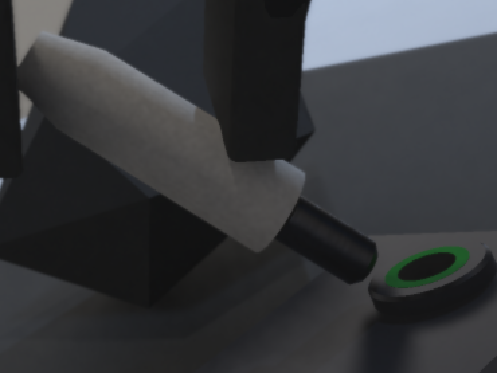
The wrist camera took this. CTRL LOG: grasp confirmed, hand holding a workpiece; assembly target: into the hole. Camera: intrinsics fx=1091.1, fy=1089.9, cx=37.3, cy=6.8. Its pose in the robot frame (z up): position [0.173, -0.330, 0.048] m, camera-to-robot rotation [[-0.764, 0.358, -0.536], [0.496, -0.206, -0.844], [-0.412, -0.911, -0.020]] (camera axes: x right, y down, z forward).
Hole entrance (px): (426, 266)
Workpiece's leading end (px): (367, 266)
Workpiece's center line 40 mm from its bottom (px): (51, 71)
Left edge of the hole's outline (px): (397, 277)
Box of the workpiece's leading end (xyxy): [357, 251, 378, 282]
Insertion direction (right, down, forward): [0.41, 0.91, 0.02]
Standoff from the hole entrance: 1.2 mm
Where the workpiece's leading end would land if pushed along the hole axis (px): (372, 277)
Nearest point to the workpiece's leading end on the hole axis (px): (421, 256)
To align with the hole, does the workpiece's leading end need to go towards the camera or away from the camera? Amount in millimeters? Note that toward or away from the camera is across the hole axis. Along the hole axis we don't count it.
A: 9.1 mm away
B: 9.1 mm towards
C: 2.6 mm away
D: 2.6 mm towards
D
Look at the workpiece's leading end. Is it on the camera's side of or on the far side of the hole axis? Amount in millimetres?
Far side, 2.6 mm
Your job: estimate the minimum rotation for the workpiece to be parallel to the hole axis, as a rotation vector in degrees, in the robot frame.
[-23, -26, 0]
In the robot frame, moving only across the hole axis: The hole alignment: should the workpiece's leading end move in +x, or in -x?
-x
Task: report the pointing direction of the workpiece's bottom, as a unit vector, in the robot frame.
[-0.43, 0.37, -0.82]
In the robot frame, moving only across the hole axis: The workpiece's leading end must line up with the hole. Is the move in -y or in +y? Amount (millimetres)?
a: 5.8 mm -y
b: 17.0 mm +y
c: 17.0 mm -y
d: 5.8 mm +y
d
